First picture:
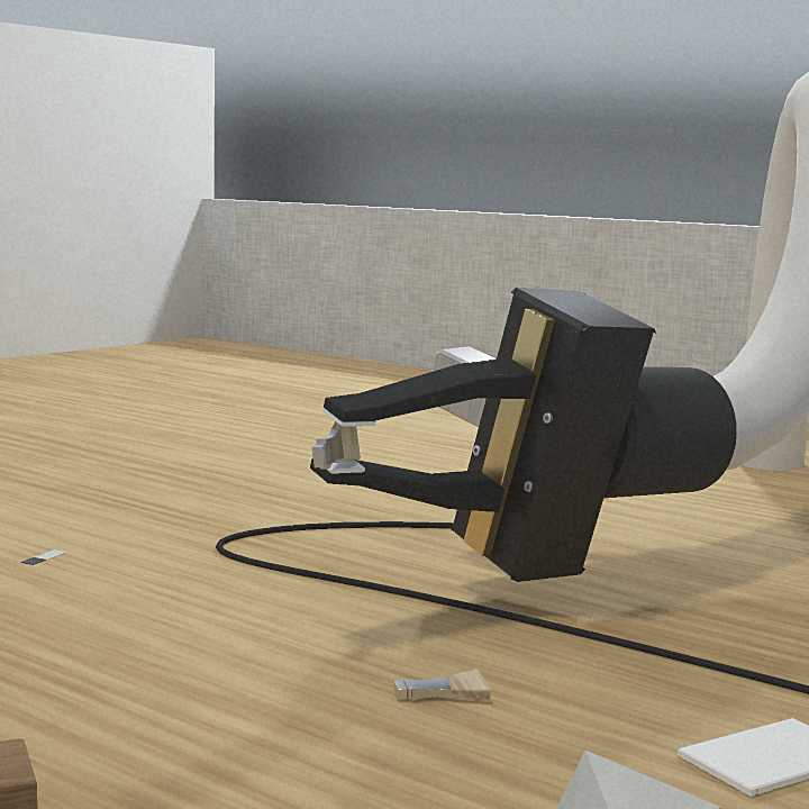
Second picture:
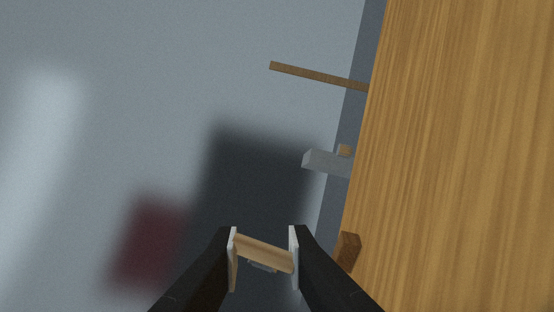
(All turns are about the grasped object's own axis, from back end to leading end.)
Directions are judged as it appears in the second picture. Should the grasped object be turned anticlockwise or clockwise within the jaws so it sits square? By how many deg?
21 deg anticlockwise

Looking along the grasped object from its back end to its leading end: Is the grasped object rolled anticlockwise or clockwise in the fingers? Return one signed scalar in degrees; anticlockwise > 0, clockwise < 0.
-21
